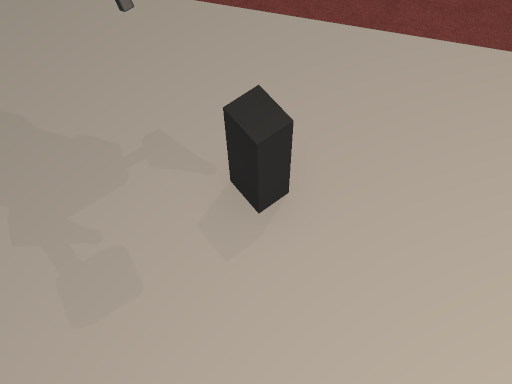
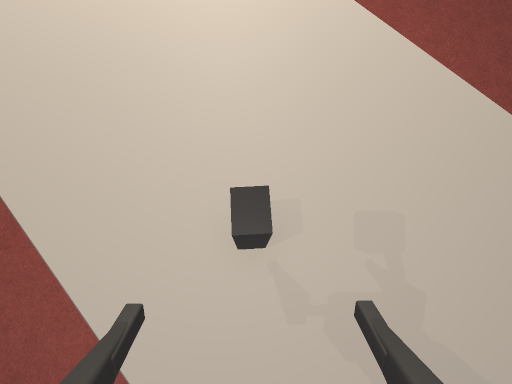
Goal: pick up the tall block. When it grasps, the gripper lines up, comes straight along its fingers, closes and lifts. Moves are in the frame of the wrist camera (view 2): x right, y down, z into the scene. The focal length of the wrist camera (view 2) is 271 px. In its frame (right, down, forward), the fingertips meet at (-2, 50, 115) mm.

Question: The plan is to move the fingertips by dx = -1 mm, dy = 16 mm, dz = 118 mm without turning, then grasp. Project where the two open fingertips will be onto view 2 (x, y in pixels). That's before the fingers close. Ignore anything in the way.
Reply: (200, 269) and (303, 268)

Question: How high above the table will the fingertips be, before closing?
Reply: 56 mm

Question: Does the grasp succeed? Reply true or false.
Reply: false
